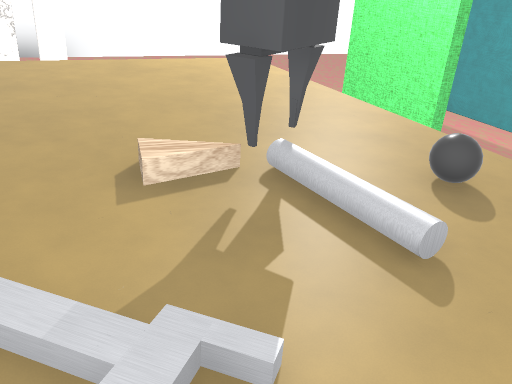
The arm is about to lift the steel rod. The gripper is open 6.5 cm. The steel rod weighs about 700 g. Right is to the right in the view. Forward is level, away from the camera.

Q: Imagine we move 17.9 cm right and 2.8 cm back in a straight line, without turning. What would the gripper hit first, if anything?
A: The ball
